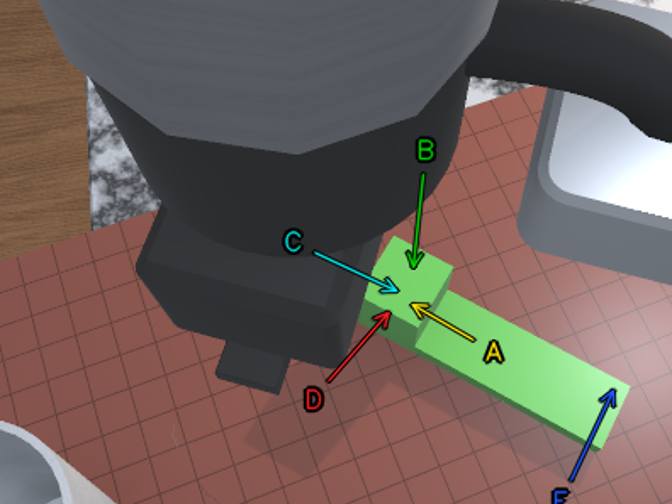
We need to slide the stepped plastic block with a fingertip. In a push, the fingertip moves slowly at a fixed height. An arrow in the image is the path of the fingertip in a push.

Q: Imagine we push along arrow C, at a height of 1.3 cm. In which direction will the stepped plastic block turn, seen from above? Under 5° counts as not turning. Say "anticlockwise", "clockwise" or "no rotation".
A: no rotation
